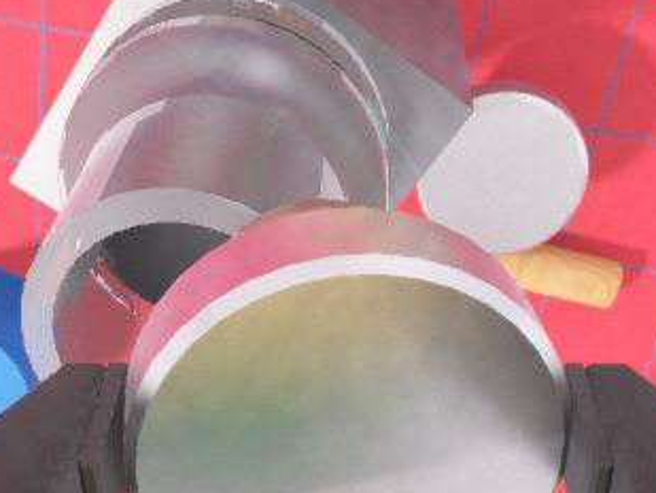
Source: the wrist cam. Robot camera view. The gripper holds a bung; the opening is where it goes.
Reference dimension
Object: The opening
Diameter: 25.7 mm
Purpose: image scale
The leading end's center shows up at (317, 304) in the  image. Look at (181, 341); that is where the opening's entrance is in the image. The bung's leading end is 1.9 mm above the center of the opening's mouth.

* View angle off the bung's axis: 29.5°

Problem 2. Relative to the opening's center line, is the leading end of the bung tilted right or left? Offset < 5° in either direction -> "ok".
Left

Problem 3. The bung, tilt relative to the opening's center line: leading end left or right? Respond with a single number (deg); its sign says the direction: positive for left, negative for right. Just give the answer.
+9.0
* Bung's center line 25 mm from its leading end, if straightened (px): (301, 458)
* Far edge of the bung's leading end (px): (295, 398)
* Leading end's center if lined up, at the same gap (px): (178, 350)

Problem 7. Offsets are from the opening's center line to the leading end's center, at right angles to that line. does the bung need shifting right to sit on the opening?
no

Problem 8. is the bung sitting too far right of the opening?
yes
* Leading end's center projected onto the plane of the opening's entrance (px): (318, 295)

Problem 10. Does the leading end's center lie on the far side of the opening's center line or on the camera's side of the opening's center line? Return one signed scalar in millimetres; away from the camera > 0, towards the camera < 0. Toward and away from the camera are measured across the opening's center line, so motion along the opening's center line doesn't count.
-8.2

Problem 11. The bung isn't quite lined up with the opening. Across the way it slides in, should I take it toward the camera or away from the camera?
away
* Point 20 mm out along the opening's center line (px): (147, 458)
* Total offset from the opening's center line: 14.8 mm
